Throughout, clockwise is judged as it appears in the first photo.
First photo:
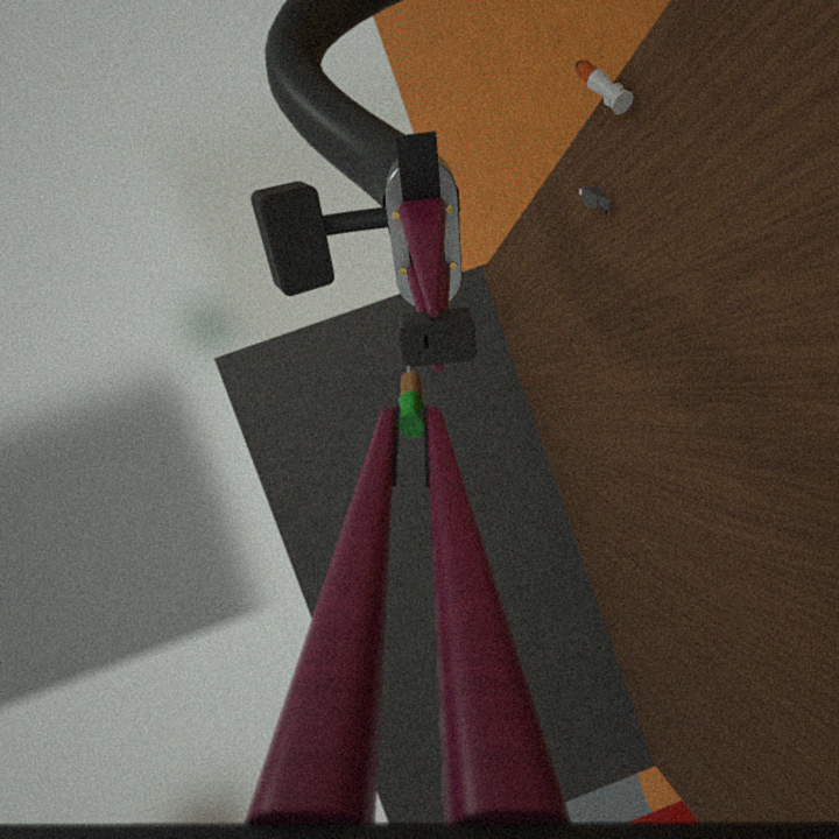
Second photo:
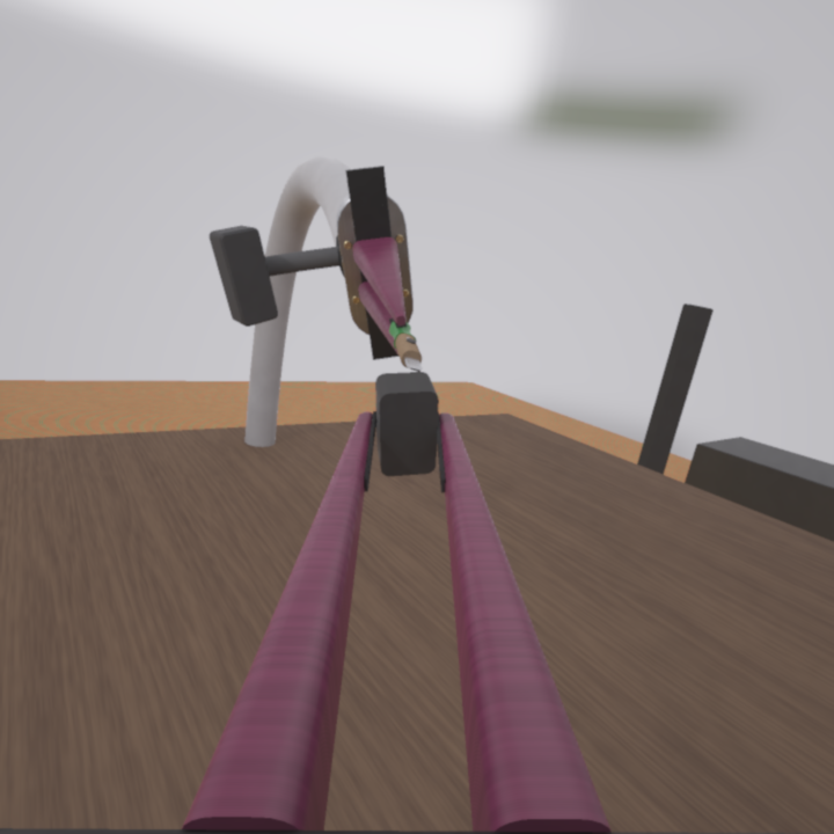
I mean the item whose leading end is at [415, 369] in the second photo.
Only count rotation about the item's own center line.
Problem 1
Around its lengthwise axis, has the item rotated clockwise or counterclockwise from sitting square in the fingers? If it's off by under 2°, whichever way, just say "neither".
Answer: counterclockwise
